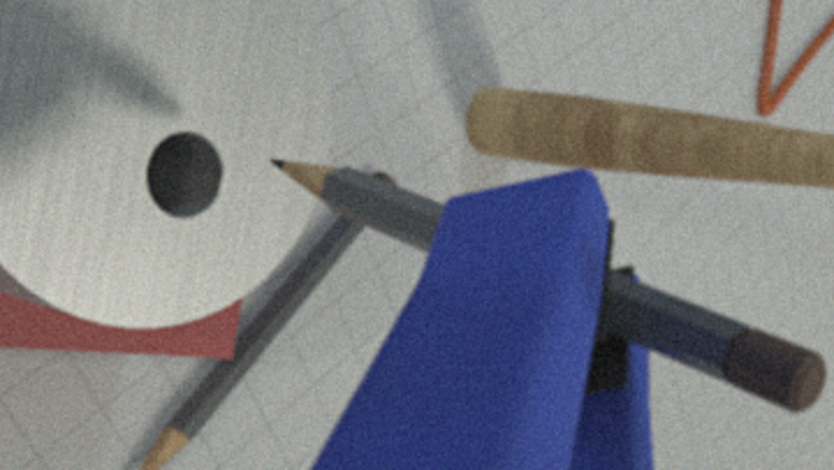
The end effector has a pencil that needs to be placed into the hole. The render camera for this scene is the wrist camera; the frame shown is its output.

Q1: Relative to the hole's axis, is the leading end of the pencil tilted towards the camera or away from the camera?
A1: away

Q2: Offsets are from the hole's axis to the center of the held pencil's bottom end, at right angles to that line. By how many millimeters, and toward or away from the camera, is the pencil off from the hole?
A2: 4.5 mm away from the camera.

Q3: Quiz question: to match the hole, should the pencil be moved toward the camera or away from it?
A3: Toward it

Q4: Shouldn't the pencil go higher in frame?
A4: No

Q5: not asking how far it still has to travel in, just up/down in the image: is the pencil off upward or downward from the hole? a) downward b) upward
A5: b

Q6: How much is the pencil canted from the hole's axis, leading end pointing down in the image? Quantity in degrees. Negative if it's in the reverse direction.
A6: -8.5

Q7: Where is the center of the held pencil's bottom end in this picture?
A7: [272, 160]

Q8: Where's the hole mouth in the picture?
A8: [186, 175]

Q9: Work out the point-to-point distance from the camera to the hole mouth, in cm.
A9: 21.2 cm

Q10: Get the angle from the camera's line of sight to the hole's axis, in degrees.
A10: 35.2°

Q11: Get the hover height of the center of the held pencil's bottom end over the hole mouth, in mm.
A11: 15.6 mm

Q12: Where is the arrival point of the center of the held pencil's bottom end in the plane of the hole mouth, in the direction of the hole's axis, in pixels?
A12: [213, 151]
